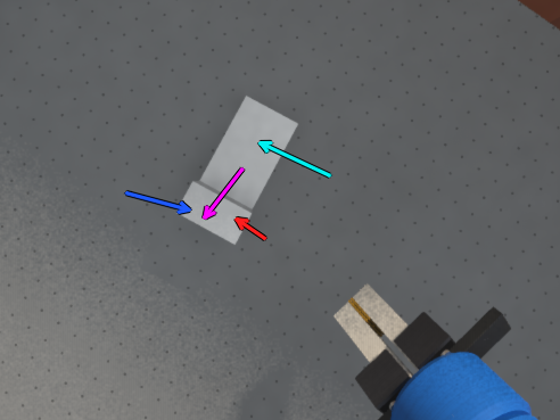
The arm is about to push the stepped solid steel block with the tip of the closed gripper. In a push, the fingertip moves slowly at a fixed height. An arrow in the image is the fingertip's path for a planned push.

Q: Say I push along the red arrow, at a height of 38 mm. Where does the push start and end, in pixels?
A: From [264, 238] to [237, 219]

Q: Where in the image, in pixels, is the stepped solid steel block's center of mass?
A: [230, 185]

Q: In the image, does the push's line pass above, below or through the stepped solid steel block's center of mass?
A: Below it

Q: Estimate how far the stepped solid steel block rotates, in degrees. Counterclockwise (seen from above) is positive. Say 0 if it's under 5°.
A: -16
